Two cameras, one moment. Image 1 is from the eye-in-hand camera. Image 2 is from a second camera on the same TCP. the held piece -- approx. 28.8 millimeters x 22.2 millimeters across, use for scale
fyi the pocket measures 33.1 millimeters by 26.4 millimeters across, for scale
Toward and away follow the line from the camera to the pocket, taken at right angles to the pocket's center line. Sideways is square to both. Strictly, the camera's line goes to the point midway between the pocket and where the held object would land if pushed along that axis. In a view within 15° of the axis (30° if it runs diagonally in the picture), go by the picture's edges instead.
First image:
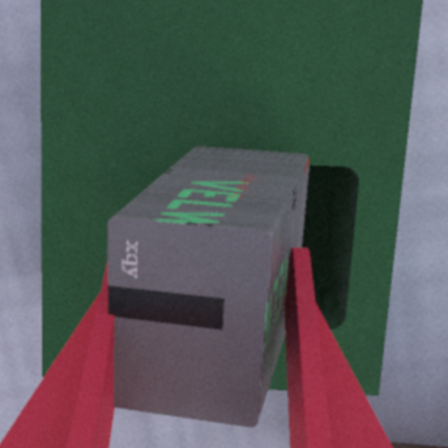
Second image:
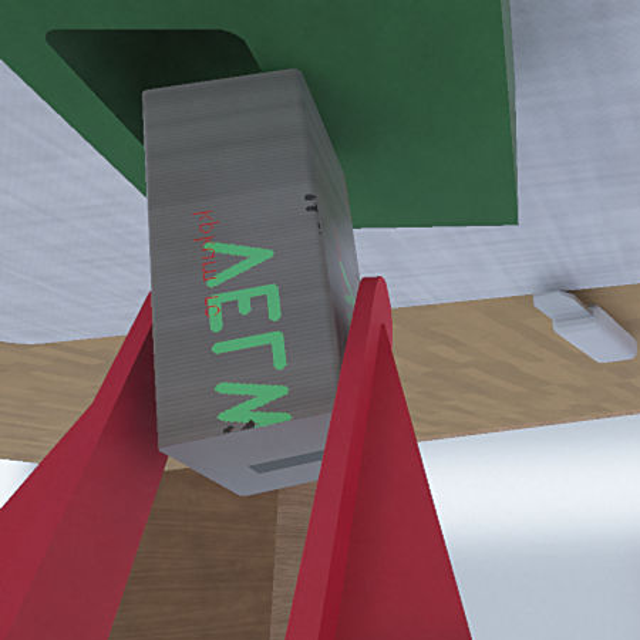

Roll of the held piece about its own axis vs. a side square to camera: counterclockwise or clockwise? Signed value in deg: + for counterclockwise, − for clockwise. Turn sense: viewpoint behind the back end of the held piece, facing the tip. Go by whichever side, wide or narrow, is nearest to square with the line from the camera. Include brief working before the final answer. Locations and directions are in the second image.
Across its tip, its midline runs from (182, 151) to (325, 128)
Square to the camera, that would run from (177, 140) to (327, 139)
So it's rolled about 15° counterclockwise
Final answer: 15
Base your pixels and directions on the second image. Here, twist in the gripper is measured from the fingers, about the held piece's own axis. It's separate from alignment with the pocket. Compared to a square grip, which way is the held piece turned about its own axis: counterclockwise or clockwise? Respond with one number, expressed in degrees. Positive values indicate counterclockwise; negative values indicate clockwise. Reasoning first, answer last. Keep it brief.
Across its tip, its midline runs from (182, 151) to (325, 128)
Square in the fingers, that would run from (182, 151) to (325, 128)
So it's rolled about 0°
Final answer: 0
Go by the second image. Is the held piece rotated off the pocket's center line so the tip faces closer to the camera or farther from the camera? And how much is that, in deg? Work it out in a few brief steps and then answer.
If it were straight, the held piece would be seen about 61° from end-on
It's seen about 52° from end-on
Its back end leans 61 - 52 = 9° closer to the camera, so its tip points farther from the camera
Final answer: farther, 9°
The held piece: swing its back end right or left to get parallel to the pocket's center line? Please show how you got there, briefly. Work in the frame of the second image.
Tip at (254, 140)
50 mm back along its center line: (285, 435)
If it were straight, that would be at (230, 451)
The difference has a component of 49.9 px right
At about 7.73 px/mm, that's 49.9 / 7.73 = 6.5 mm
Its back end leans asin(6.5 / 50) = 7° that way, so its tip points left
Final answer: left
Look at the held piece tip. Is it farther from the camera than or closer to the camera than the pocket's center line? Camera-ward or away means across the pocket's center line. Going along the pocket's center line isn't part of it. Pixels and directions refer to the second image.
farther
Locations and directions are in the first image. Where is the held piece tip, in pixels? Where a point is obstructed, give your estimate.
(245, 224)
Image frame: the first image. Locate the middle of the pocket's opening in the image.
(285, 247)
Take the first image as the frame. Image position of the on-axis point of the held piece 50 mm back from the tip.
(189, 317)
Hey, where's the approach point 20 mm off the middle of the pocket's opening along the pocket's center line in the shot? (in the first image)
(293, 270)
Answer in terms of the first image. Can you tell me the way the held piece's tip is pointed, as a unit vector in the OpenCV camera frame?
[0.26, -0.35, 0.90]
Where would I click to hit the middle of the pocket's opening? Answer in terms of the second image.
(189, 99)
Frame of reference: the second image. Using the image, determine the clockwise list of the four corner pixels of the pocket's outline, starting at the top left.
(34, 28), (238, 28), (307, 152), (150, 154)
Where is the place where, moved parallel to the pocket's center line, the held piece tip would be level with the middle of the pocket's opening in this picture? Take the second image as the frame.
(256, 116)
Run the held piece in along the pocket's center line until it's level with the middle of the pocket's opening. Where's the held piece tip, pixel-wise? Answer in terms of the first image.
(244, 220)
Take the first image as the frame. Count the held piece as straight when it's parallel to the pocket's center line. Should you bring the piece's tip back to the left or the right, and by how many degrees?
The left, 11°
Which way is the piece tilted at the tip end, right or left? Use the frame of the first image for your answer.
Right
